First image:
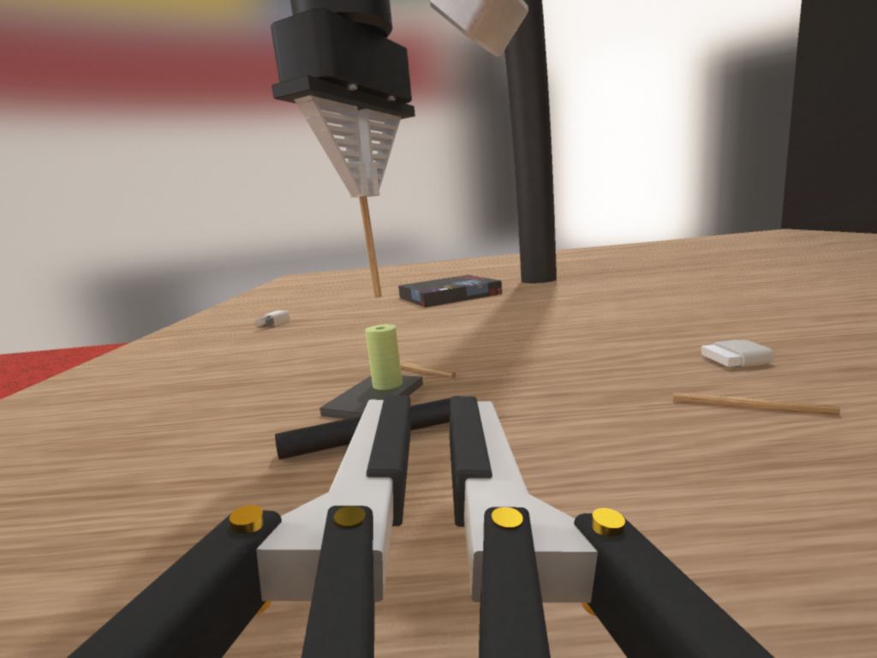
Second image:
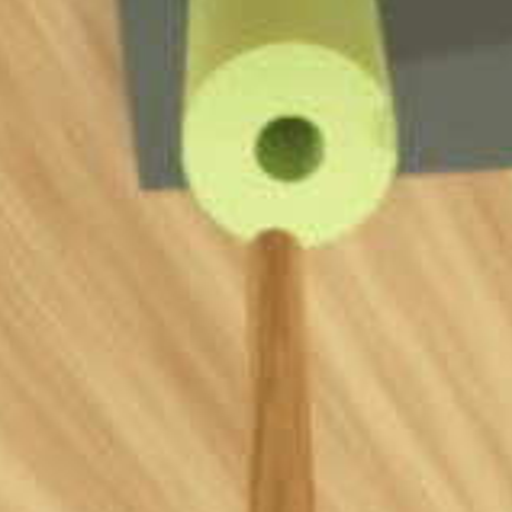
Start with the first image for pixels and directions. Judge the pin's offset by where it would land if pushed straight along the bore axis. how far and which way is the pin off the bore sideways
1 mm right
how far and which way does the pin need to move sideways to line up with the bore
1 mm left
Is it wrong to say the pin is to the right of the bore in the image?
No
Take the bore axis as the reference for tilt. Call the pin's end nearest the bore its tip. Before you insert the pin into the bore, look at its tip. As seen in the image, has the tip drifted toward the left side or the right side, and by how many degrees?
The right side, 2 degrees
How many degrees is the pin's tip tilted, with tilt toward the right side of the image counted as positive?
2°
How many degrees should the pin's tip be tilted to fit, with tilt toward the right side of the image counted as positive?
-2°
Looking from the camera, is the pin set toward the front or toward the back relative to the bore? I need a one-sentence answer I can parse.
It is set toward the back.
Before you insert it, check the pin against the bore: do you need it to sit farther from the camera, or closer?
Closer
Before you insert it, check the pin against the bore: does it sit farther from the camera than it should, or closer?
Farther
